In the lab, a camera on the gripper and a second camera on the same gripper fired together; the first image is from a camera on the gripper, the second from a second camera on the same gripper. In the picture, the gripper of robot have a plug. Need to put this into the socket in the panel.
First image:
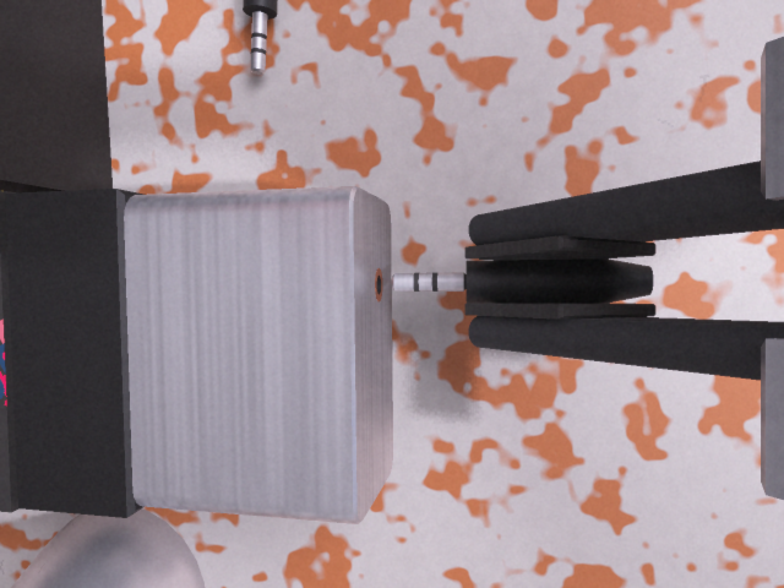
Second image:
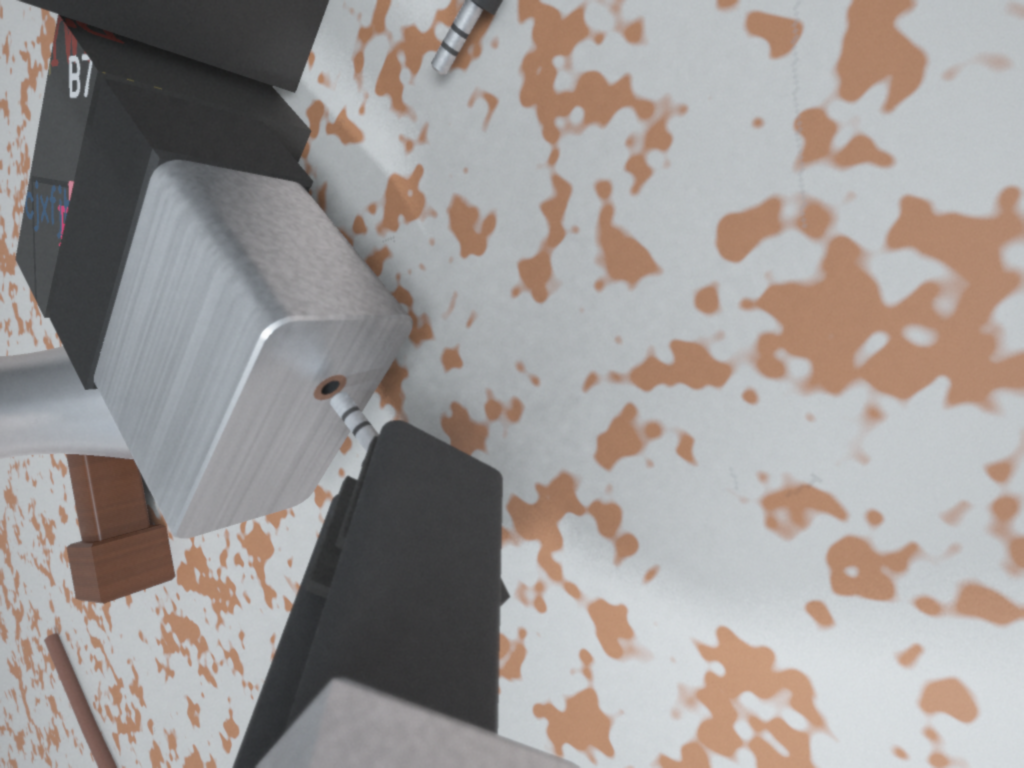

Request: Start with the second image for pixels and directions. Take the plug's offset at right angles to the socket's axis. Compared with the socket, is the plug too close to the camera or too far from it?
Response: Too close

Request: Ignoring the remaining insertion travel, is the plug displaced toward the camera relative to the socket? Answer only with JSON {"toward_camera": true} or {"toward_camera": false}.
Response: {"toward_camera": true}
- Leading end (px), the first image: (392, 282)
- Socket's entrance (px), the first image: (378, 285)
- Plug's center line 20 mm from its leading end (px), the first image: (499, 281)
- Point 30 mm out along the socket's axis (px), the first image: (539, 284)
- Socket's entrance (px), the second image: (330, 387)
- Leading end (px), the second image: (337, 396)
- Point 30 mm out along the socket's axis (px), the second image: (421, 516)
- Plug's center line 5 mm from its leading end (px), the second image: (352, 416)
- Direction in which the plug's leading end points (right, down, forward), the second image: [-0.63, -0.70, 0.32]
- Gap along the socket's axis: 2.8 mm
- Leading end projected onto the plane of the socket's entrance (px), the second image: (329, 385)
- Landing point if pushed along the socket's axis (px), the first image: (378, 282)
